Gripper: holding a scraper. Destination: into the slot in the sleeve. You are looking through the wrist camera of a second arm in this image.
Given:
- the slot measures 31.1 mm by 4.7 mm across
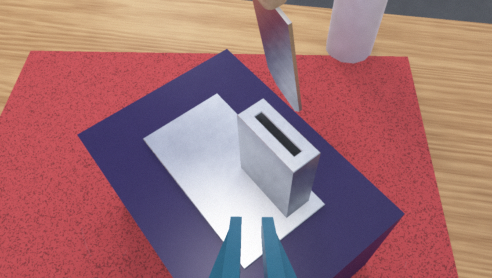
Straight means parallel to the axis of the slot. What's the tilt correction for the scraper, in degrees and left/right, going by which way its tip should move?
7.9° left
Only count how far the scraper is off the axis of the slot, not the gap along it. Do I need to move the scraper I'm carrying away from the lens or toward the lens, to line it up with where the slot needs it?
I need to move it toward the lens.
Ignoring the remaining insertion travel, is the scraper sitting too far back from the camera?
Yes.
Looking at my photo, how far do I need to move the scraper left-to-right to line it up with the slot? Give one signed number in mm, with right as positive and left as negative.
-2.8 mm
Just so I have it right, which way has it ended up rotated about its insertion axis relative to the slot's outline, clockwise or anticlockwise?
Clockwise
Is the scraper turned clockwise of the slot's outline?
Yes.
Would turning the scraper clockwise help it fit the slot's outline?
No.
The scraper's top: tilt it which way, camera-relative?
Away from the camera.
